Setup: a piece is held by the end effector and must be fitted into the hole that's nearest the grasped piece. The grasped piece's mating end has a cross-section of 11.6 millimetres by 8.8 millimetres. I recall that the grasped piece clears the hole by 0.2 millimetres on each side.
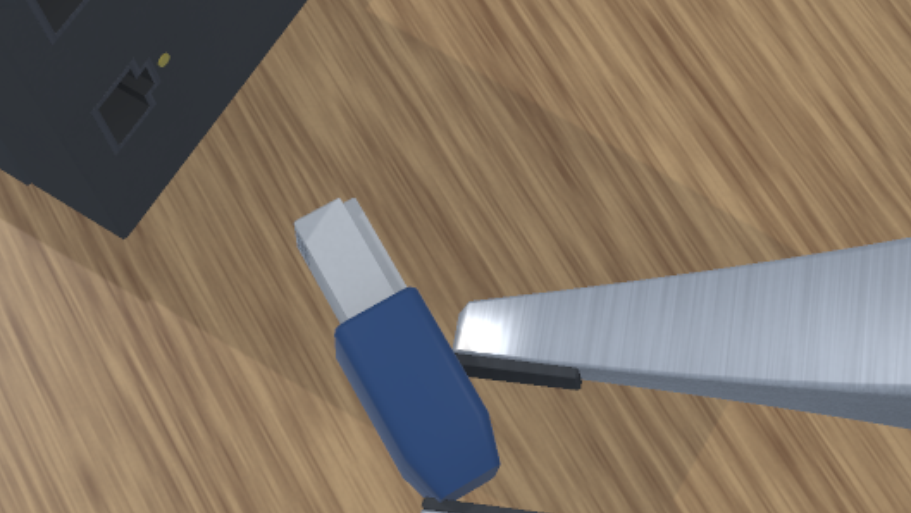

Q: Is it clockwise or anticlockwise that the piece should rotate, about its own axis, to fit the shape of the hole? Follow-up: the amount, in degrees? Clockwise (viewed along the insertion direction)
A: Anticlockwise, 1°
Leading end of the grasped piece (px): (317, 221)
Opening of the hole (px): (124, 107)
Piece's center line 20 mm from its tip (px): (392, 354)
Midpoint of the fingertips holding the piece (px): (439, 434)
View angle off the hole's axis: 65°
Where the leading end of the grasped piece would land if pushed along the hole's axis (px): (124, 108)
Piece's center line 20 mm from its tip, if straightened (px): (446, 298)
